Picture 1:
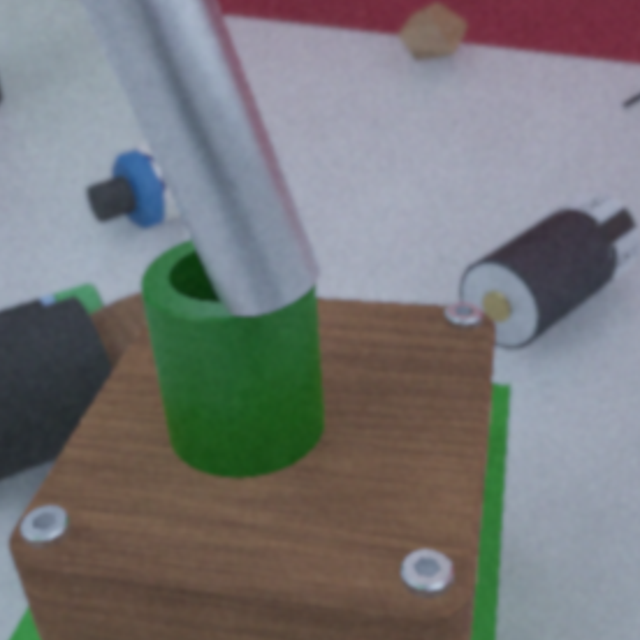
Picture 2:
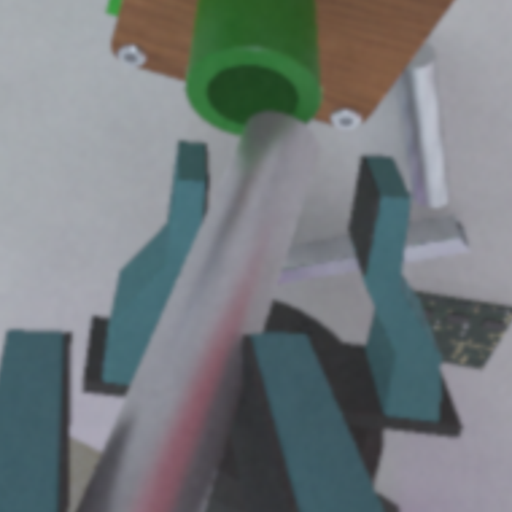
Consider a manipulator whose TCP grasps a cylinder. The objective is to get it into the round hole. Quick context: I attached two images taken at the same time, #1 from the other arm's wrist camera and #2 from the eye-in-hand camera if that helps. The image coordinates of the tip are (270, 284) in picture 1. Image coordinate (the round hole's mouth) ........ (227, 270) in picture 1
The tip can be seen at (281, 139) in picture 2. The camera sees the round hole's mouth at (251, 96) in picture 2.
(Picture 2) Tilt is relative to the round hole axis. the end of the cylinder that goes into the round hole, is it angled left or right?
right
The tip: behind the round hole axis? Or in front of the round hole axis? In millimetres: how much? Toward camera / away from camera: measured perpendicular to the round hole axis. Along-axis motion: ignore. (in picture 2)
behind, 8 mm
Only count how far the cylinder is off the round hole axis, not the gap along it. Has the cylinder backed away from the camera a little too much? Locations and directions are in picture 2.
Yes
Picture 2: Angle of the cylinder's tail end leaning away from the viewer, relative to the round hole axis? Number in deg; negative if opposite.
-3
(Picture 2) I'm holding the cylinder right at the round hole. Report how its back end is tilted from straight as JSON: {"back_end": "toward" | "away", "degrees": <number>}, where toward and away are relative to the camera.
{"back_end": "toward", "degrees": 3}
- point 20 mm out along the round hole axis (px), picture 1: (209, 125)
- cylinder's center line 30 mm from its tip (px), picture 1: (172, 54)
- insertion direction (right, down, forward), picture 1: [0.07, 0.82, 0.57]
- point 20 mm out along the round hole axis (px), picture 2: (247, 196)
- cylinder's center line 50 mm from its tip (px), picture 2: (171, 429)
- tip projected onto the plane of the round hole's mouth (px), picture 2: (281, 130)
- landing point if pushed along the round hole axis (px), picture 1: (272, 298)
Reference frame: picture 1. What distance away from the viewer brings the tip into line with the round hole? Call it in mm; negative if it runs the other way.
8
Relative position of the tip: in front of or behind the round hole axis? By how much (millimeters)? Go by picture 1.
in front, 8 mm
